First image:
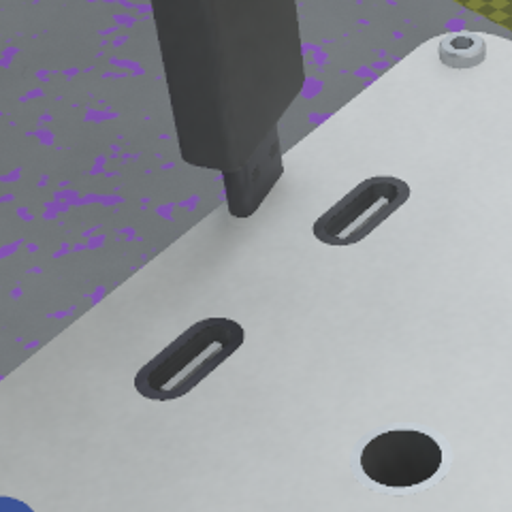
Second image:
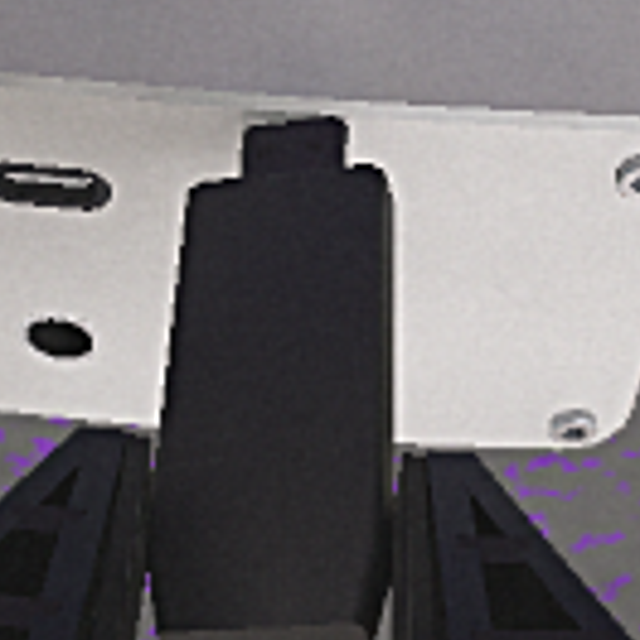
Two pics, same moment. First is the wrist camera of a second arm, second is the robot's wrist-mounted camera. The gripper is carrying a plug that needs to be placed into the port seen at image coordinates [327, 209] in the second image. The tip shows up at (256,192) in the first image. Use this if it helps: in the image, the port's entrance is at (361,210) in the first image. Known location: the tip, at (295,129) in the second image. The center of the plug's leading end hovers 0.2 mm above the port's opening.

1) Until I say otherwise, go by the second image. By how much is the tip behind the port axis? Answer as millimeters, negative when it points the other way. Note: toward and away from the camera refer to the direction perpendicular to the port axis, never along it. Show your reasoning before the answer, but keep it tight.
The second image: tip at (295,129), port at (327,209)
The first image: tip at (256,192), port at (361,210)
Let g be the gap along the axis, d the offset away from the second image's camera, and s the offset to the right in the second image
s ≈ -2.9 mm
In the second image it looks -6.2 mm out along the axis: 0.75 g + 0.66 d + 0.01 s = -6.2
In the first image it looks 2.4 mm out along the axis: 0.81 g - 0.37 d + 0.45 s = 2.4
Solving: g = 0.2 mm, d = -9.6 mm
Answer: -9.6
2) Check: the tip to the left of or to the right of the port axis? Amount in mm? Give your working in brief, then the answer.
Tip at (295,129), port at (327,209)
Gap along the axis ≈ 0.2 mm
Pushed straight in, it lands at (295,128)
Its miss has a component of 36.6 px to the left
Scale that way ≈ 12.62 px/mm
Offset = 36.6 / 12.62 = 2.9 mm
Answer: left, 2.9 mm
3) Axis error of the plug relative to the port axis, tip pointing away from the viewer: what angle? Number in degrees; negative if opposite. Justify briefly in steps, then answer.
Tip at (295,129)
30 mm back along its center line: (275,449)
If it were straight, that would be at (273,450)
The difference has a component of 1.2 px toward the viewer
At about 8.11 px/mm, that's 1.2 / 8.11 = 0.1 mm
Its tail end leans asin(0.1 / 30) = 0° that way
Answer: 0
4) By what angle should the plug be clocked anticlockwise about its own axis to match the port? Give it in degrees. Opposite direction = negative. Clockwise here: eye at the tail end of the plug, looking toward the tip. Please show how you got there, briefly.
Across its tip, its midline runs from (244,135) to (347,123)
Matched to the port, that would run from (242,125) to (348,133)
So it's rolled about 15° anticlockwise
Answer: -15
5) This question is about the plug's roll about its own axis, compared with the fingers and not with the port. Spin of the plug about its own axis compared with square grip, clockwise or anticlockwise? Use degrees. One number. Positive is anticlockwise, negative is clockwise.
15
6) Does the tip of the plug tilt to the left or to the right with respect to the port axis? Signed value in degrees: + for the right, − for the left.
0
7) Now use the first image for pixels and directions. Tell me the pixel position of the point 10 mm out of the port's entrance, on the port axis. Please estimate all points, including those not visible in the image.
(351,109)
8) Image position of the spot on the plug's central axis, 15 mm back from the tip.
(232,36)
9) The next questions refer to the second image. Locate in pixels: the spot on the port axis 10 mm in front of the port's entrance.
(323,304)
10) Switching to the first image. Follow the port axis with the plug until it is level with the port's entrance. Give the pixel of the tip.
(257,193)
